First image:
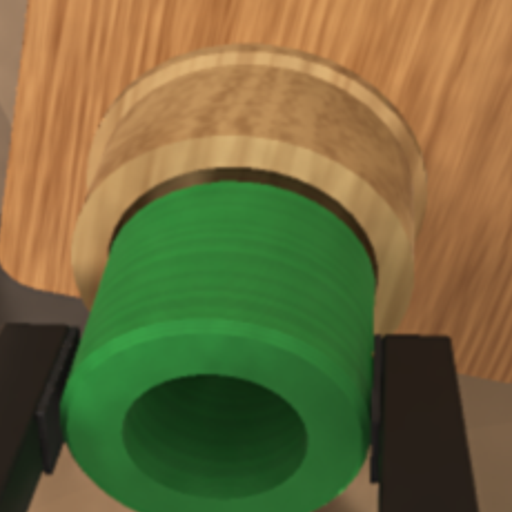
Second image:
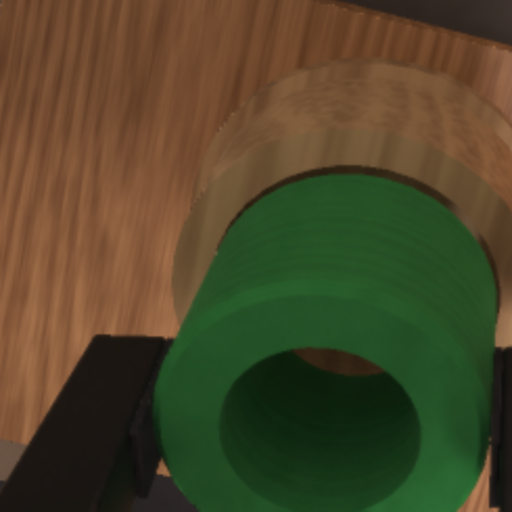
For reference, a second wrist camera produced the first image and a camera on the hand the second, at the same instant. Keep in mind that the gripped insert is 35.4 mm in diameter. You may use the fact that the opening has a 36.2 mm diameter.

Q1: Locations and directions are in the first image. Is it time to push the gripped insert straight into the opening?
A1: Yes. It's lined up and straight, so slide it straight in.
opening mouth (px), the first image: (243, 273)
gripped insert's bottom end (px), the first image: (241, 287)
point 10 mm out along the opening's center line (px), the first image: (233, 329)
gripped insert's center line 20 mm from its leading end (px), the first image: (220, 409)
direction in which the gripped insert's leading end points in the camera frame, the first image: [0.00, -0.50, 0.86]
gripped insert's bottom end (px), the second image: (353, 303)
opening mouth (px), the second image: (355, 296)
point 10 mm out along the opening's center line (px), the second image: (344, 343)
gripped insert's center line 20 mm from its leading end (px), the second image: (326, 407)
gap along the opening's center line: 2.2 mm
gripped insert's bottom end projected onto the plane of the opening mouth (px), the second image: (355, 293)
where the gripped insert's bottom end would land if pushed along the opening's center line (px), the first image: (243, 275)
